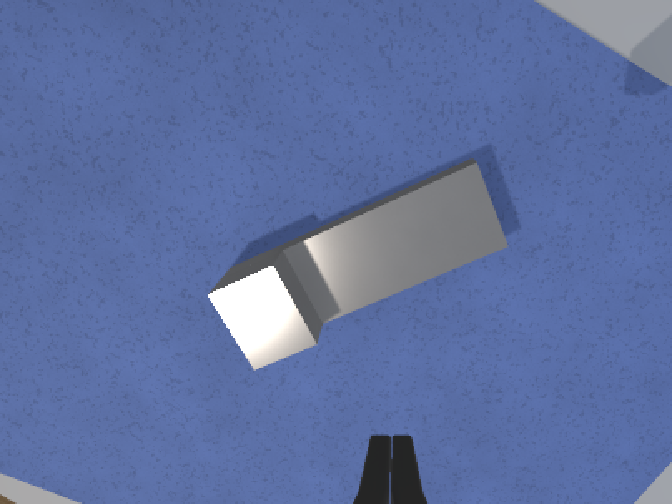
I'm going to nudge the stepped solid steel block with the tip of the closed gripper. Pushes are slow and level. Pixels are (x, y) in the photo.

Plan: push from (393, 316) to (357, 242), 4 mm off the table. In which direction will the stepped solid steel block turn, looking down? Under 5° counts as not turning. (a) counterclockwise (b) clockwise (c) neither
a
